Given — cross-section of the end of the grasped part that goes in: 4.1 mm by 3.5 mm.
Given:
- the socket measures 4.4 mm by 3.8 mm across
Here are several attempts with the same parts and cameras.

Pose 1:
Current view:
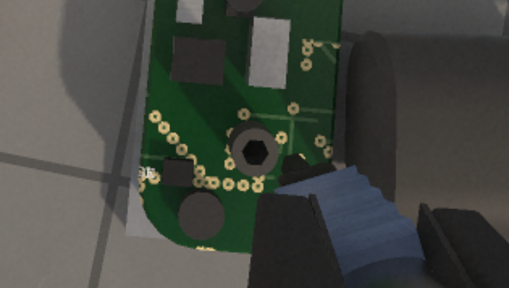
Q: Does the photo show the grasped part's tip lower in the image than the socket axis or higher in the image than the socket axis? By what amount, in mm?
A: Higher, 0.3 mm
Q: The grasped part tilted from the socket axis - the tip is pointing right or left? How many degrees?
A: Left, 1 degree

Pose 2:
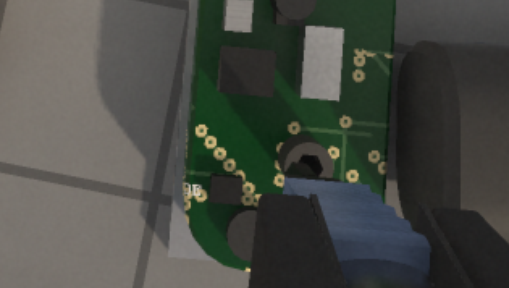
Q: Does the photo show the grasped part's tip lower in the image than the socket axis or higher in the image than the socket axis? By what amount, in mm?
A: Lower, 0.2 mm
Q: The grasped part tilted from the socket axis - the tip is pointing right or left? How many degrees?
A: 0 degrees

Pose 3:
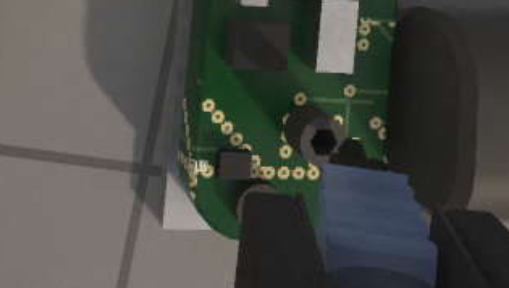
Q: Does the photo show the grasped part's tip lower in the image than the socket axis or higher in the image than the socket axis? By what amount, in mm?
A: Lower, 0.7 mm
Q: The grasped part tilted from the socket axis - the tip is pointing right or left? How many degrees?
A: Right, 21 degrees

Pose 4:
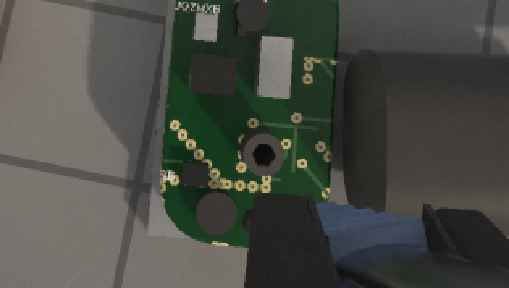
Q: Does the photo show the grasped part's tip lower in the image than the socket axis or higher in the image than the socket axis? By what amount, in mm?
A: Lower, 4.5 mm
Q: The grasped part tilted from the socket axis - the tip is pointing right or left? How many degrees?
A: Left, 9 degrees

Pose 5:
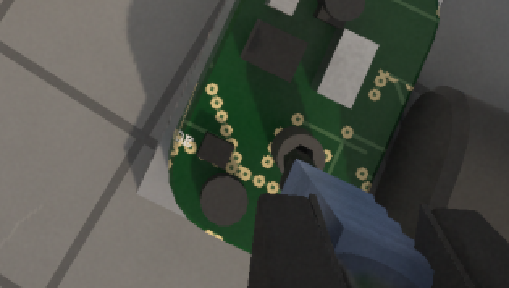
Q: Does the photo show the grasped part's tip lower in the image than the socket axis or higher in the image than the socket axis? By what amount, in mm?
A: Higher, 0.9 mm
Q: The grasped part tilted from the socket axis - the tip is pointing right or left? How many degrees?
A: 0 degrees

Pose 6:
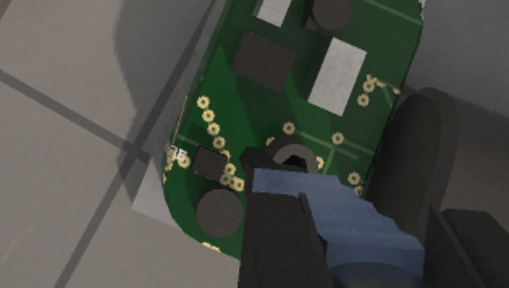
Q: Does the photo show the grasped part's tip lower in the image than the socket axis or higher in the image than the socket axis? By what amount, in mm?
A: Higher, 3.4 mm
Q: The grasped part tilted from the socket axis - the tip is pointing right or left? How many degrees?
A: Left, 6 degrees
